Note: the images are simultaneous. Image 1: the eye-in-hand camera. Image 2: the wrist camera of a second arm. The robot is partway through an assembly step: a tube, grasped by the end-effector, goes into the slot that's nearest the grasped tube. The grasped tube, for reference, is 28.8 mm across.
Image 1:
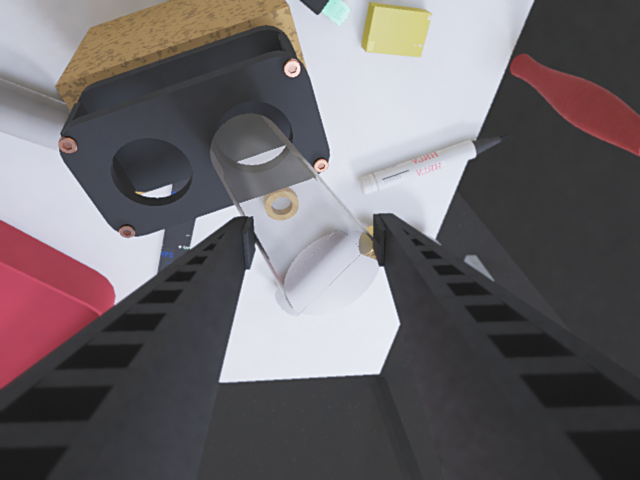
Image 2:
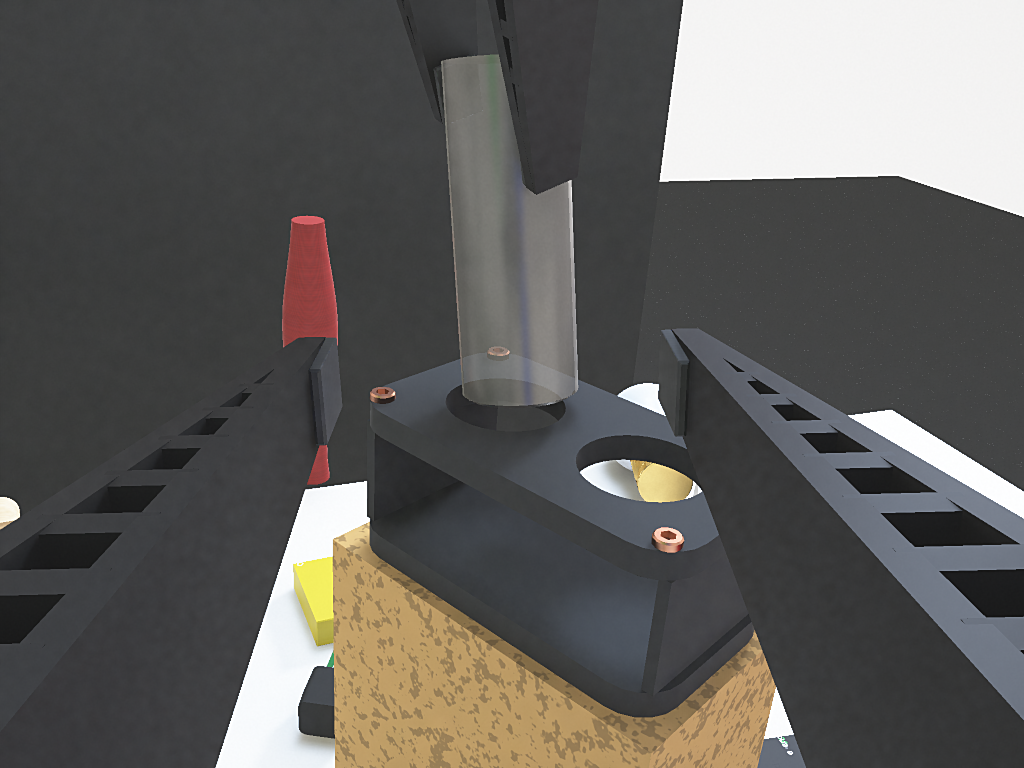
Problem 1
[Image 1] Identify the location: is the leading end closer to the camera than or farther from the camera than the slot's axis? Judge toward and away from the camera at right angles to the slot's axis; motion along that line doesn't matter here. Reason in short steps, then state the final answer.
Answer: Image 1: leading end at (246, 148), slot at (254, 138)
Image 2: leading end at (520, 393), slot at (505, 403)
Let g be the gap along the axis, d the offset away from image 1's camera, and s the offset to the right in image 1
s ≈ -3.8 mm
In image 1 it looks 2.9 mm out along the axis: 0.45 g + 0.9 d + 0.02 s = 2.9
In image 2 it looks 2.7 mm out along the axis: 0.9 g + 0.28 d + 0.33 s = 2.7
Solving: g = 4.0 mm, d = 1.3 mm
Answer: farther
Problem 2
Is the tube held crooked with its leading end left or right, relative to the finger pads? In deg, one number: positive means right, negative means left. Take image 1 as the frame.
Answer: -23
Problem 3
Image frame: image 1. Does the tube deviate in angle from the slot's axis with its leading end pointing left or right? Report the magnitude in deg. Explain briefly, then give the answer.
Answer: Leading end at (246, 148)
50 mm back along its center line: (294, 217)
If it were straight, that would be at (261, 223)
The difference has a component of 33.4 px right
At about 3.25 px/mm, that's 33.4 / 3.25 = 10.3 mm
Its tail end leans asin(10.3 / 50) = 12° that way, so its leading end points left
Answer: 12 degrees left
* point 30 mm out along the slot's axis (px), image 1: (263, 177)
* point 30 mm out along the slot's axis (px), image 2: (513, 291)
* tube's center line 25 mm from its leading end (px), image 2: (515, 294)
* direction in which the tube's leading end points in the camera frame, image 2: [0.05, 0.97, 0.26]
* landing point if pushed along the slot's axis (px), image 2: (519, 408)
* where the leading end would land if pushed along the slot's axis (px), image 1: (245, 143)
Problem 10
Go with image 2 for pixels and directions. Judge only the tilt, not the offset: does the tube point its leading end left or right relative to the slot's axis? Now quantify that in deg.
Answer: 7 degrees right
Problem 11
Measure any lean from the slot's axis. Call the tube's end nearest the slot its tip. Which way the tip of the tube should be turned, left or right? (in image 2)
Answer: It should be turned to the left.
